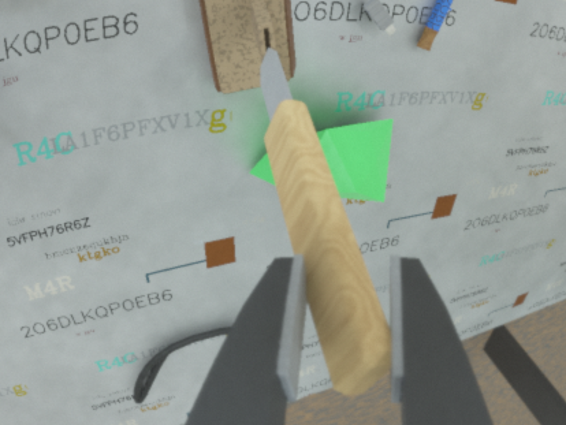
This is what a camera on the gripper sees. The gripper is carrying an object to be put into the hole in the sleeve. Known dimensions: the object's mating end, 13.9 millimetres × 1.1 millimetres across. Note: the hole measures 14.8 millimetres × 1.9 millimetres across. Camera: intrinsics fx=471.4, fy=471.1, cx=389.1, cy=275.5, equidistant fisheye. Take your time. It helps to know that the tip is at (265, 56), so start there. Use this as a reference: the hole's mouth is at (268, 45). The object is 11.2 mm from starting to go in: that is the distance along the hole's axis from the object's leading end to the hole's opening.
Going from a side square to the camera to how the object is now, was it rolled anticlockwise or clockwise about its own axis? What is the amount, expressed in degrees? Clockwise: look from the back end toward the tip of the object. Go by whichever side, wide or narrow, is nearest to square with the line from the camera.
Clockwise, 34°
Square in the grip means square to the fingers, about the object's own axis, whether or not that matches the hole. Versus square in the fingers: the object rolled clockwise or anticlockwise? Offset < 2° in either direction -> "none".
Clockwise
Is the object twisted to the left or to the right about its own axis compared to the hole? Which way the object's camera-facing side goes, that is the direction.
Right
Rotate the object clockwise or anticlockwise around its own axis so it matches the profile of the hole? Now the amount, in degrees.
Anticlockwise, 26°
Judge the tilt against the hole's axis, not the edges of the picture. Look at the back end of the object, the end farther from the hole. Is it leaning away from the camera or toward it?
Away
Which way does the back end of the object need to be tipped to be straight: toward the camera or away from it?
The back end needs to be tipped toward the camera.
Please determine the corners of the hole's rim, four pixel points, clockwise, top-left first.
(263, 28), (268, 28), (272, 62), (267, 63)
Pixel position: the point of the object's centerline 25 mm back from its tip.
(275, 93)
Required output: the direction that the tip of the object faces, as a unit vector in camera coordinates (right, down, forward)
[-0.33, -0.81, 0.49]
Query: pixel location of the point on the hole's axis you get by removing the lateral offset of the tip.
(271, 55)
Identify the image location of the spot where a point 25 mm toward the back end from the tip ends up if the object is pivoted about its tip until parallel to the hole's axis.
(273, 83)
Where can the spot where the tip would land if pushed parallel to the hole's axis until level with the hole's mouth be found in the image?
(262, 47)
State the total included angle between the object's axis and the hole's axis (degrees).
9°
